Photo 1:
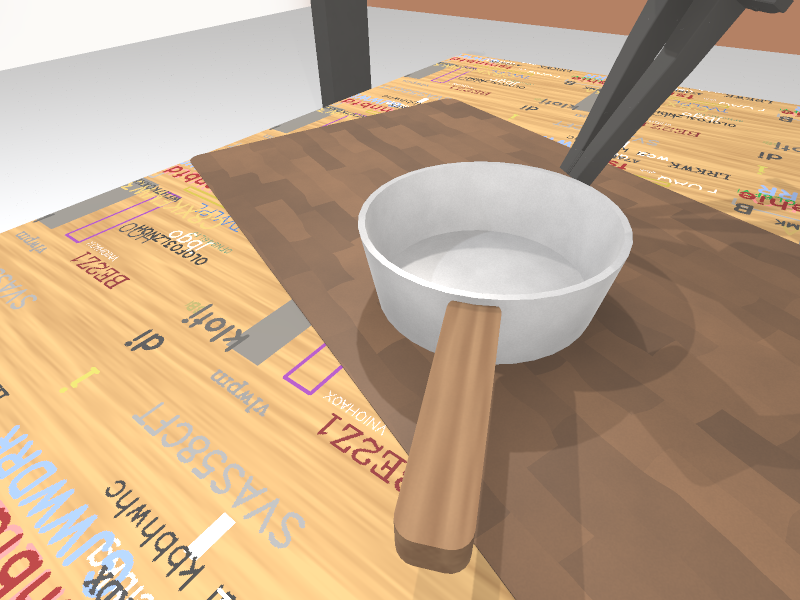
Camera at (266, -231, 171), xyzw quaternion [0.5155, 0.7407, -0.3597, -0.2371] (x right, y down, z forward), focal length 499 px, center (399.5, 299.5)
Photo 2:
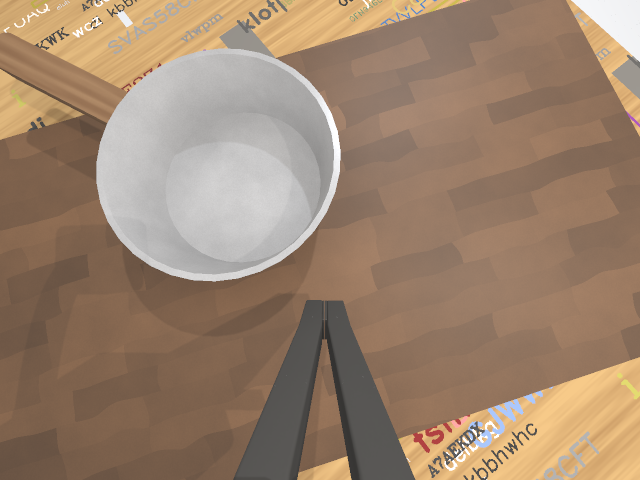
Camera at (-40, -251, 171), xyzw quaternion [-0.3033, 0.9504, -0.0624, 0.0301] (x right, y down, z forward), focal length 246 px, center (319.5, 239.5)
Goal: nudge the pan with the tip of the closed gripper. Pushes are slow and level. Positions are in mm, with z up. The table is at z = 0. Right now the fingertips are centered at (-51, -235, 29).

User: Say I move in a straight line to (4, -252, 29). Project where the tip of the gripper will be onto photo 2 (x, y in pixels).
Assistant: (264, 228)

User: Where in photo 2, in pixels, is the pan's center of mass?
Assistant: (227, 172)

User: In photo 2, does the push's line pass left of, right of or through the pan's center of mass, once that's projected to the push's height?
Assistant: Through it

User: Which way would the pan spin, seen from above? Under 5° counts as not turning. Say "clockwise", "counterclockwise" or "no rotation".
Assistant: no rotation

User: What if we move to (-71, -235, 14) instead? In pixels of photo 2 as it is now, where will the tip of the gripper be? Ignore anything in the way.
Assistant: (351, 325)

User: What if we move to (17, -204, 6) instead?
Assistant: (214, 282)

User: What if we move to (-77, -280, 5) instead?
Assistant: (395, 271)
